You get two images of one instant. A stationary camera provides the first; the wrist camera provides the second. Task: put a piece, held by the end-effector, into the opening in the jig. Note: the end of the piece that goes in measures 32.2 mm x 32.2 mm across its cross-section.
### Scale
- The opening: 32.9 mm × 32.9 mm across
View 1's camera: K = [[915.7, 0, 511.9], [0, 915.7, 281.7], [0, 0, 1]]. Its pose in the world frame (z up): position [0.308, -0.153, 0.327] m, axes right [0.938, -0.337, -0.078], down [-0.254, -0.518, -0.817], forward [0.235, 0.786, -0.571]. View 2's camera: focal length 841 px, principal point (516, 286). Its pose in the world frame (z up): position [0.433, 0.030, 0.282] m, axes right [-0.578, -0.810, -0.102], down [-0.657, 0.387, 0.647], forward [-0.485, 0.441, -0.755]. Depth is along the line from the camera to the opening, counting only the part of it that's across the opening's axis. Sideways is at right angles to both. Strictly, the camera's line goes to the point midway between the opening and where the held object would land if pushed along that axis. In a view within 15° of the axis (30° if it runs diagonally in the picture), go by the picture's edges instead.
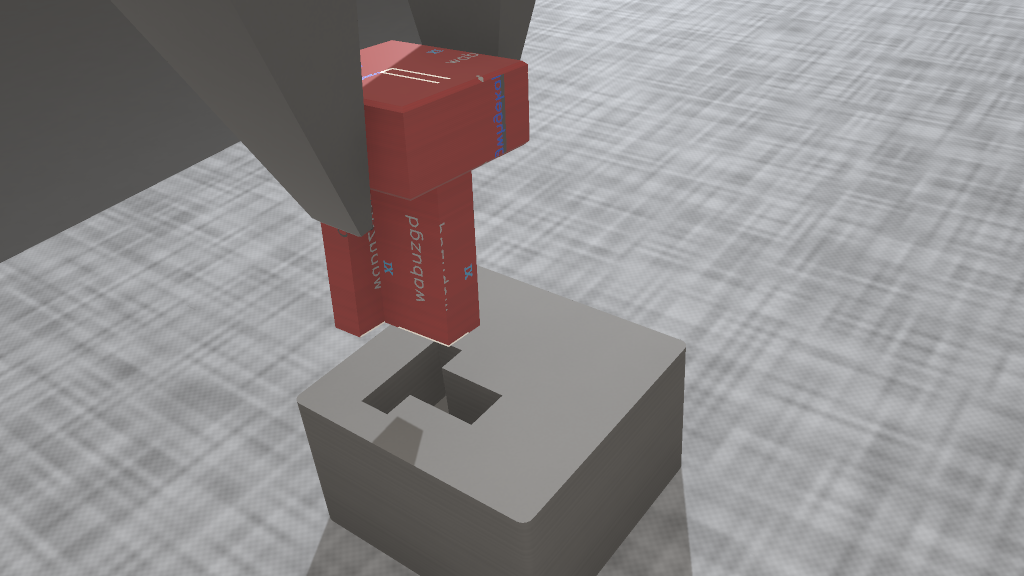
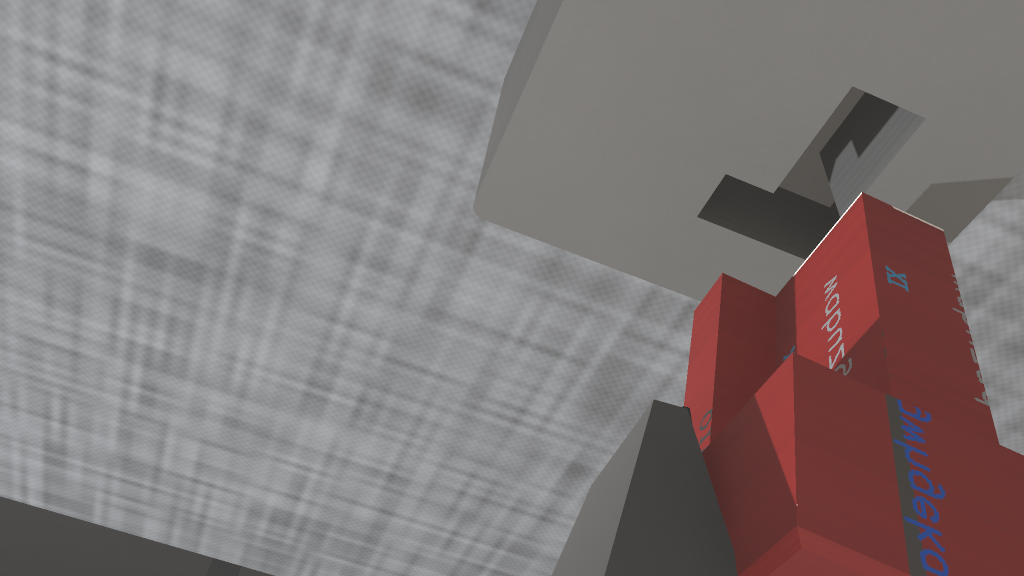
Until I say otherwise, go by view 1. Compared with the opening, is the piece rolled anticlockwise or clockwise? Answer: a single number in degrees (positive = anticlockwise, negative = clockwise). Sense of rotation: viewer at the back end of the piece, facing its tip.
1
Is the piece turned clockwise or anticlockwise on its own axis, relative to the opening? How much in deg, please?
Anticlockwise, 1°
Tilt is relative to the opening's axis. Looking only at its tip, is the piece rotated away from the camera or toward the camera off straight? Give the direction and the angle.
Toward the camera, 6°
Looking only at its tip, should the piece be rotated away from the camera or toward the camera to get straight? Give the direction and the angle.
Away from the camera, 6°
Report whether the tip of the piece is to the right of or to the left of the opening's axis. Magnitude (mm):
Left, 3.2 mm
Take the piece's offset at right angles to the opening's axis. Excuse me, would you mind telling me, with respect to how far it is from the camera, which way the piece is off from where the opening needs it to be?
Too far from the camera
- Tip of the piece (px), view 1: (419, 319)
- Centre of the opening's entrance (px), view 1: (442, 388)
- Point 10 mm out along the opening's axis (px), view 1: (438, 361)
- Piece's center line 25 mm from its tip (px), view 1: (411, 236)
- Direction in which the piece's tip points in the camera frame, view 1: [0.03, 0.88, 0.47]
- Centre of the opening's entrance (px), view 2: (828, 180)
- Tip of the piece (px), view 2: (836, 285)
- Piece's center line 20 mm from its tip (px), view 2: (844, 376)
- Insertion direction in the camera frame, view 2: [0.10, -0.65, 0.76]
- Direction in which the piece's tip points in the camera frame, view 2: [0.23, -0.62, 0.75]
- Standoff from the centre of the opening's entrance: 23.2 mm
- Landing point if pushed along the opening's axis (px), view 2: (812, 200)
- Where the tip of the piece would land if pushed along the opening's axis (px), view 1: (430, 382)
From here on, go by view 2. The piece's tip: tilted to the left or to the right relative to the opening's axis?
Right
